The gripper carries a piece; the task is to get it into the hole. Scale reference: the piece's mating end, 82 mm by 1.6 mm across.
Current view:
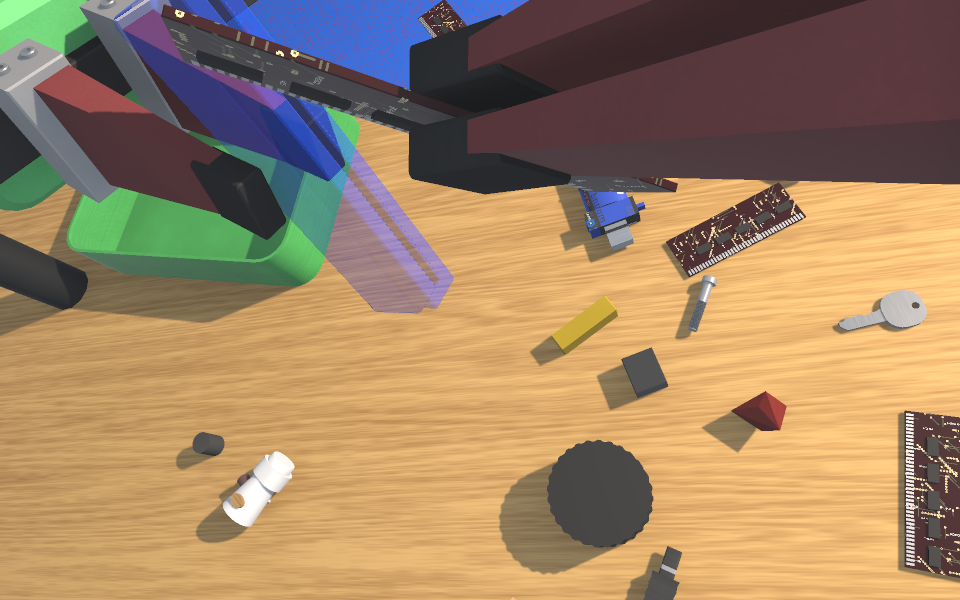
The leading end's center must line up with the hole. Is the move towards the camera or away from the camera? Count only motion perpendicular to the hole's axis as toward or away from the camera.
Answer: Away
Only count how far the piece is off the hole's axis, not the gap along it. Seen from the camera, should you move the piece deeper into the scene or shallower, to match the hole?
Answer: Deeper
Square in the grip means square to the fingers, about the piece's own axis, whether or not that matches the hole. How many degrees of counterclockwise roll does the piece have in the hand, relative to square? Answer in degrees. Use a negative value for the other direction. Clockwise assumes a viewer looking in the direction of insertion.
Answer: -12
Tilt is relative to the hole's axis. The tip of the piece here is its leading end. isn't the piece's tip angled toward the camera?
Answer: no
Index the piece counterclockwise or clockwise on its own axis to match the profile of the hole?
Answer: Clockwise
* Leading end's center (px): (412, 130)
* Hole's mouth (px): (343, 163)
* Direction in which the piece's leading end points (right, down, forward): [-0.34, -0.16, 0.93]
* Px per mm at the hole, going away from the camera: 3.4
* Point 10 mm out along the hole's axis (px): (372, 158)
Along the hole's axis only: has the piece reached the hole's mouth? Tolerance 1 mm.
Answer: No
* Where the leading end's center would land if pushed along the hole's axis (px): (324, 150)
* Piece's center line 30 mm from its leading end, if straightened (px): (541, 101)
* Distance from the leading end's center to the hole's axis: 0.0057 m
